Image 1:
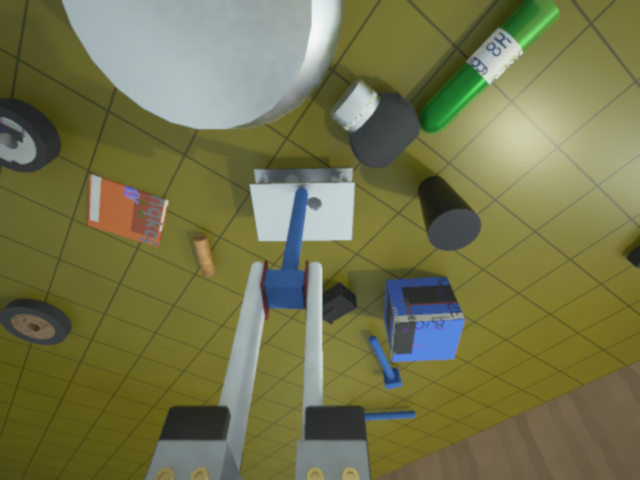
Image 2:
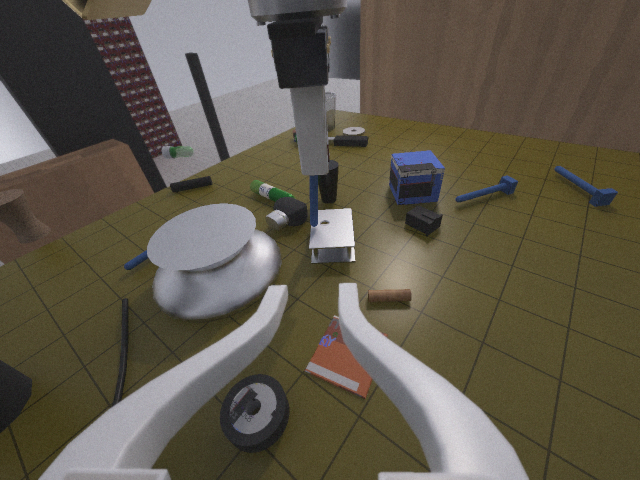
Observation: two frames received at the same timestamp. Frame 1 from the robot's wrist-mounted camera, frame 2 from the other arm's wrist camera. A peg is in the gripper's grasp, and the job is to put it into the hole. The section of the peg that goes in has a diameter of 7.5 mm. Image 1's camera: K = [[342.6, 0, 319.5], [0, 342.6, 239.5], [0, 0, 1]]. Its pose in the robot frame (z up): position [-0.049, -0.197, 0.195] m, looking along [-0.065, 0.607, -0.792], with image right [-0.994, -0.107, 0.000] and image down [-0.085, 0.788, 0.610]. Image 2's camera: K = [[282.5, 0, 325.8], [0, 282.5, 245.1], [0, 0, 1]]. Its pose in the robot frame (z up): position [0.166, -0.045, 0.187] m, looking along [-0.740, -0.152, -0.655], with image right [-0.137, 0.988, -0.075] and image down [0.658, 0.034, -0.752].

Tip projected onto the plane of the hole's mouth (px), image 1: (302,189)
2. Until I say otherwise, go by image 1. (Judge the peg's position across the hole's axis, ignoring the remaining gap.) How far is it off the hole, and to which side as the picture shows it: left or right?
7.1 mm to the left
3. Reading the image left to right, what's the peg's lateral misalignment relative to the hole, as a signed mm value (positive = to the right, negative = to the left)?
-7.1 mm
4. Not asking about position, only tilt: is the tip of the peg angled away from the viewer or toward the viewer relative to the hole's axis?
Toward
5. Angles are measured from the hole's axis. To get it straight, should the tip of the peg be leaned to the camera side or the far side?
Lean it 6° to the far side.
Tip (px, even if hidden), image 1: (302,190)
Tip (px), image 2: (314,225)
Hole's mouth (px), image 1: (313,204)
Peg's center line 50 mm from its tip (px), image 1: (292,252)
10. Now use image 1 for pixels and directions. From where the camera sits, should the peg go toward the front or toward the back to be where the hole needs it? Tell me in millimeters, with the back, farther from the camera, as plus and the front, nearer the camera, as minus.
+9.7 mm
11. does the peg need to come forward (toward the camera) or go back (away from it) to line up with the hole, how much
back, 9.7 mm
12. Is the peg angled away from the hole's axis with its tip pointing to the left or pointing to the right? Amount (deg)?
Right, 3°
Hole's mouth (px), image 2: (324,223)
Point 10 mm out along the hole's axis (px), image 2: (324,214)
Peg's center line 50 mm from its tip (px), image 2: (313,181)
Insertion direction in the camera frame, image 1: [0.00, -0.61, 0.79]
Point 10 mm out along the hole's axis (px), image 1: (313,213)
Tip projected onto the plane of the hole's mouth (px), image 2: (314,227)
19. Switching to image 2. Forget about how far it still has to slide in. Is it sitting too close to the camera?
Yes
